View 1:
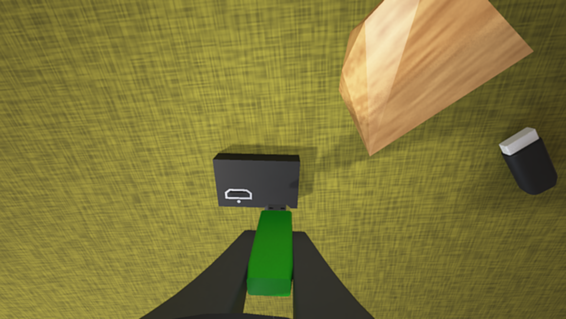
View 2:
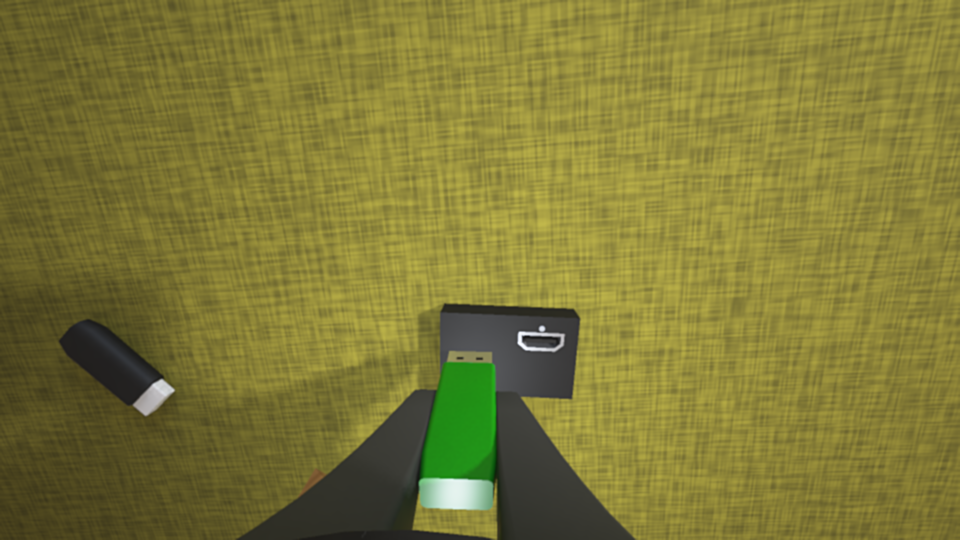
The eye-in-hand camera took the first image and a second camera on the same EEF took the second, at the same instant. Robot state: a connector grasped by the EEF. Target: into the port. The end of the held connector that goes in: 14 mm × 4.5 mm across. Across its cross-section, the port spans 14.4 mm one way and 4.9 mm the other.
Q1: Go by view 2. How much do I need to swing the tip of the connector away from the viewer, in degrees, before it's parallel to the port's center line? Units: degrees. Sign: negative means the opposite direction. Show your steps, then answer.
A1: If it were straight, the connector would be seen about 28° from end-on
It's seen about 33° from end-on
Its back end leans 33 - 28 = 5° away from the viewer, so its tip points toward the viewer
=> 5
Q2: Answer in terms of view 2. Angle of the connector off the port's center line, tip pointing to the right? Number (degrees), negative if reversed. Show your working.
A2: Tip at (470, 357)
30 mm back along its center line: (463, 424)
If it were straight, that would be at (461, 415)
The difference has a component of 1.1 px to the right
At about 4.03 px/mm, that's 1.1 / 4.03 = 0.3 mm
Its back end leans asin(0.3 / 30) = 1° that way, so its tip points to the left
=> -1
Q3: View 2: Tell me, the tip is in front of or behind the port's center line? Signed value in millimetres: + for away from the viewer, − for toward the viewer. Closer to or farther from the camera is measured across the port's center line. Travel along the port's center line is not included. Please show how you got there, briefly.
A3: View 2: tip at (470, 357), port at (540, 341)
View 1: tip at (277, 207), port at (238, 194)
Let g be the gap along the axis, d the offset away from view 2's camera, and s the offset to the right in view 2
s ≈ -24.8 mm
In view 2 it looks -1.0 mm out along the axis: 0.44 g + 0.88 d + 0.2 s = -1.0
In view 1 it looks -0.2 mm out along the axis: 0.58 g - 0.72 d + 0.38 s = -0.2
Solving: g = 13.3 mm, d = -2.1 mm
=> -2.1
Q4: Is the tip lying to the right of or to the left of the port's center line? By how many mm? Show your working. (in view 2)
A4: Tip at (470, 357), port at (540, 341)
Gap along the axis ≈ 13.2 mm
Pushed straight in, it lands at (473, 340)
Its miss has a component of 67.3 px to the left
Scale that way ≈ 2.72 px/mm
Offset = 67.3 / 2.72 = 24.7 mm
=> left, 24.7 mm
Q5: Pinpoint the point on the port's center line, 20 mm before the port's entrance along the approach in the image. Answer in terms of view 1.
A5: (230, 215)
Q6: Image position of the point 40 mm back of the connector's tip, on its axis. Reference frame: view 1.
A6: (271, 266)
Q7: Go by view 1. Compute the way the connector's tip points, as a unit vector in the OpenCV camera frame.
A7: [0.03, -0.31, 0.95]
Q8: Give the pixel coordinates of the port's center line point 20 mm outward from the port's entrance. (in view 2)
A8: (549, 369)
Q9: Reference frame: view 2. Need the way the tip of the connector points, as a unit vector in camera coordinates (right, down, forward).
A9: [0.03, -0.31, 0.95]
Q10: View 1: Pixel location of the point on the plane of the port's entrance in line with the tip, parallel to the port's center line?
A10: (278, 194)
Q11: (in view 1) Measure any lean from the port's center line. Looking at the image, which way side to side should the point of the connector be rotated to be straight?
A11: Left
